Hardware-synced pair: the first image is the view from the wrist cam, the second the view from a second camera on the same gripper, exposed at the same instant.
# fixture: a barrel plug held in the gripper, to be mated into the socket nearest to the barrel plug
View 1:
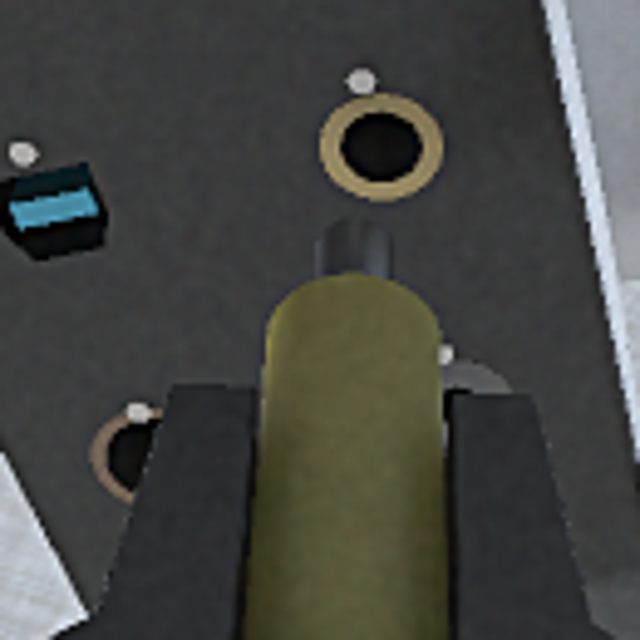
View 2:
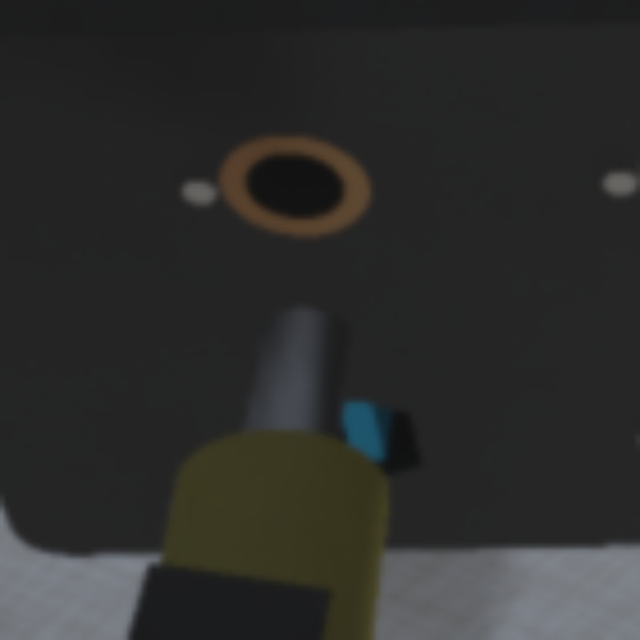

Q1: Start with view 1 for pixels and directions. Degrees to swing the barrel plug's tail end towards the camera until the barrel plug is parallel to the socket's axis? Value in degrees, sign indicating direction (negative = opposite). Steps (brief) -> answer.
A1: Tip at (356, 240)
30 mm back along its center line: (349, 550)
If it were straight, that would be at (346, 529)
The difference has a component of 21.2 px farther from the camera
At about 11.99 px/mm, that's 21.2 / 11.99 = 1.8 mm
Its tail end leans asin(1.8 / 30) = 3° that way, so its tip points closer to the camera
Answer: 3

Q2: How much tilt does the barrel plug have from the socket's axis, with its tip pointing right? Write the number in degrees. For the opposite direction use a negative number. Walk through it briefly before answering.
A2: Tip at (356, 240)
30 mm back along its center line: (349, 550)
If it were straight, that would be at (346, 529)
The difference has a component of 2.7 px right
At about 16.79 px/mm, that's 2.7 / 16.79 = 0.2 mm
Its tail end leans asin(0.2 / 30) = 0° that way
Answer: 0

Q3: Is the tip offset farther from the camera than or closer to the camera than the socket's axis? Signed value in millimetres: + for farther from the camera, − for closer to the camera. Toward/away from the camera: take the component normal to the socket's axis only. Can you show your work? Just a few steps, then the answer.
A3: View 1: tip at (356, 240), socket at (381, 147)
View 2: tip at (308, 325), socket at (295, 185)
Let g be the gap along the axis, d the offset away from view 1's camera, and s the offset to the right in view 1
s ≈ -1.7 mm
In view 1 it looks 6.8 mm out along the axis: 0.52 g + 0.85 d + 0.01 s = 6.8
In view 2 it looks 7.7 mm out along the axis: 0.78 g - 0.03 d - 0.63 s = 7.7
Solving: g = 8.6 mm, d = 2.8 mm
Answer: 2.8

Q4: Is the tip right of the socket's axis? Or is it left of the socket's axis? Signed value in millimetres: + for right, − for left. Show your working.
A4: Tip at (356, 240), socket at (381, 147)
Gap along the axis ≈ 8.6 mm
Pushed straight in, it lands at (358, 176)
Its miss has a component of 22.2 px left
Scale that way ≈ 13.18 px/mm
Offset = 22.2 / 13.18 = 1.7 mm
Answer: -1.7
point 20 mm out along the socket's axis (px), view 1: (379, 306)
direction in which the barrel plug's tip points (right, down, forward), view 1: [-0.03, -0.68, 0.73]
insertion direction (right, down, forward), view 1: [-0.03, -0.64, 0.77]
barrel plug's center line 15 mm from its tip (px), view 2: (273, 558)
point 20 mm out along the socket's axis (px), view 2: (225, 473)
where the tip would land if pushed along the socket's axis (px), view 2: (334, 209)

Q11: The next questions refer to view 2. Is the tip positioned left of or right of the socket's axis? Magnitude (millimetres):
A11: right, 2.7 mm

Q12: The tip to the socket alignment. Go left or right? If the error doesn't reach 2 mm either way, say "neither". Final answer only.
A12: left
